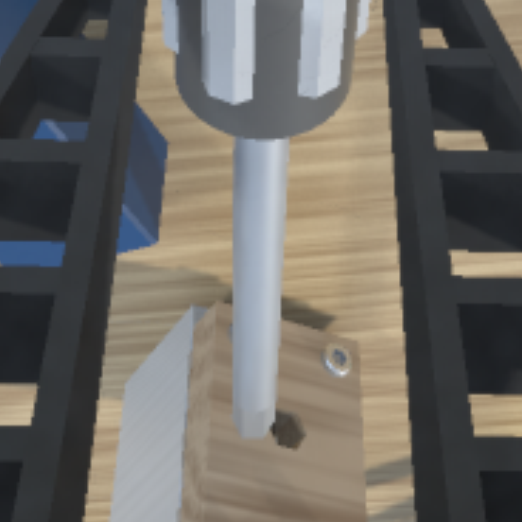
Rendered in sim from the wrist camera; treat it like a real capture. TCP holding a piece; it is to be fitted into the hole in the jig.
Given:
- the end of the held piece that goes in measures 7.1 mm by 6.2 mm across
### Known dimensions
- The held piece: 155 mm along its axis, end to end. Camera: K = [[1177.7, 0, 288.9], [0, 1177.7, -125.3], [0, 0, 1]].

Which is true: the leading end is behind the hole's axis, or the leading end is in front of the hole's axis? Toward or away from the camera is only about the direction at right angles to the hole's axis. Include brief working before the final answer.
Leading end at (253, 420), hole at (287, 428)
Gap along the axis ≈ 6.3 mm
Pushed straight in, it lands at (236, 436)
Its miss has a component of 45.4 px toward the viewer
Scale that way ≈ 4.95 px/mm
Offset = 45.4 / 4.95 = 9.2 mm
So: in front
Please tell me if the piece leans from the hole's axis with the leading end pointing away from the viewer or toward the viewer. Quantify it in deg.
18° away
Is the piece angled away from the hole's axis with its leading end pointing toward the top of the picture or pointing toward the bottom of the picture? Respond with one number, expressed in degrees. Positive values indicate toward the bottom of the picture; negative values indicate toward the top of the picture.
18
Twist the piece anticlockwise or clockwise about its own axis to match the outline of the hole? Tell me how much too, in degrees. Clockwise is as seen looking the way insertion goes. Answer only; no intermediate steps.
0°
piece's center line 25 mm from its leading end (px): (255, 341)
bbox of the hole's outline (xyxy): [268, 407, 305, 449]
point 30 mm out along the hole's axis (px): (374, 347)
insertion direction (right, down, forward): [-0.47, 0.69, 0.55]
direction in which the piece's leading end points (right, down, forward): [-0.03, 0.77, 0.63]
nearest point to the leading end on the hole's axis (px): (304, 412)
